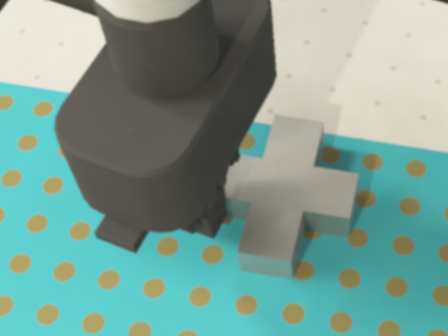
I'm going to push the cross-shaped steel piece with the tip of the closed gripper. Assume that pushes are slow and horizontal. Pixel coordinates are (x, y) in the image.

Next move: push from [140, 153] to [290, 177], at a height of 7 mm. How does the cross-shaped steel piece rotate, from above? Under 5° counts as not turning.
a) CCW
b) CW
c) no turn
b
